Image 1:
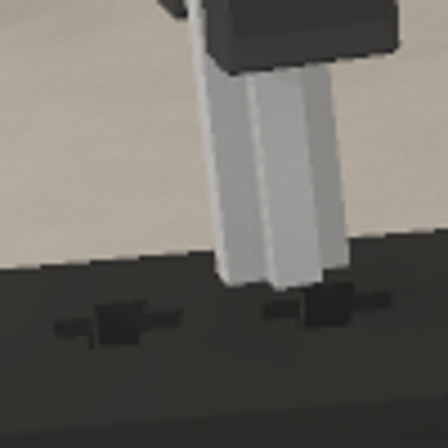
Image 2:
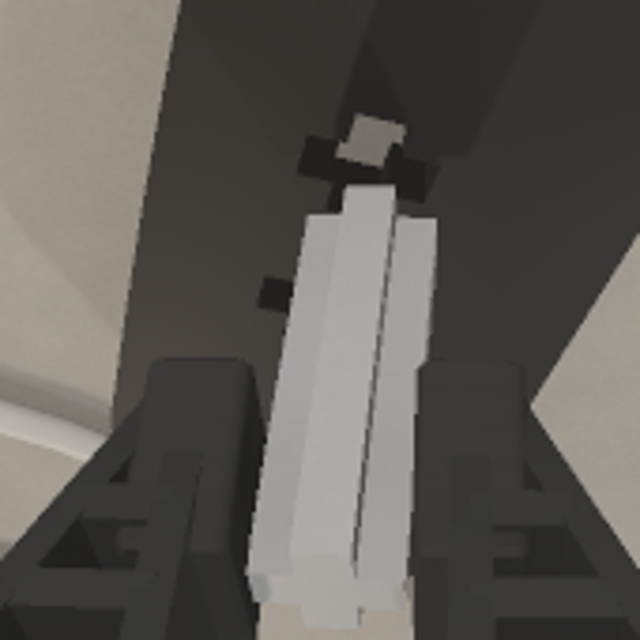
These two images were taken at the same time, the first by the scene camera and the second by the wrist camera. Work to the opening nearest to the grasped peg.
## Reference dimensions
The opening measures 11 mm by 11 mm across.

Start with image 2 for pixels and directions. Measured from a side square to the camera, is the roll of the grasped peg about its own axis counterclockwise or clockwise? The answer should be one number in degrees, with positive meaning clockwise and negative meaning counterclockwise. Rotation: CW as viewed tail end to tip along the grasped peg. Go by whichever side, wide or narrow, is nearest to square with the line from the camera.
-8

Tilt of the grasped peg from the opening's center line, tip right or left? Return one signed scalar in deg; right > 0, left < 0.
2

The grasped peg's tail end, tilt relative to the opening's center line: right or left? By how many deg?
2° left

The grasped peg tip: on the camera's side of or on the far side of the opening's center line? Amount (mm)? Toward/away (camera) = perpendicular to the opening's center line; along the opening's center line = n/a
3 mm to the far side

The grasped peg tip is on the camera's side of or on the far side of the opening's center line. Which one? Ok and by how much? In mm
3 mm to the far side

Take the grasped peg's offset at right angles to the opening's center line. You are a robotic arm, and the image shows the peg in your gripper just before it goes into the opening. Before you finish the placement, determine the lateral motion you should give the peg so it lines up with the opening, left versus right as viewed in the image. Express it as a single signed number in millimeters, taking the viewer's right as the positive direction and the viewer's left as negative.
-1 mm

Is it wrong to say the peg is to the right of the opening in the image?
No

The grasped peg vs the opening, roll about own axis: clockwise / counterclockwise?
counterclockwise

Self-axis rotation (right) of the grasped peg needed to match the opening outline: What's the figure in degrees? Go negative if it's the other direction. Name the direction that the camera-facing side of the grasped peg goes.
17
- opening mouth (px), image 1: (325, 305)
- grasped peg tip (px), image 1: (284, 269)
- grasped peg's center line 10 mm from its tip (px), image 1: (271, 151)
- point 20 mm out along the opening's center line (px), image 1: (299, 72)
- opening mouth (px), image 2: (367, 169)
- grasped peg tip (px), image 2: (373, 233)
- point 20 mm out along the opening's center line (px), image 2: (348, 364)
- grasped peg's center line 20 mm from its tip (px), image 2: (346, 435)
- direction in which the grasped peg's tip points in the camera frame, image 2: [0.05, -0.82, 0.57]
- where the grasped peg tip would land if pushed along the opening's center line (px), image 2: (376, 198)
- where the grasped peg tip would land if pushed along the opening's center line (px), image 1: (289, 315)
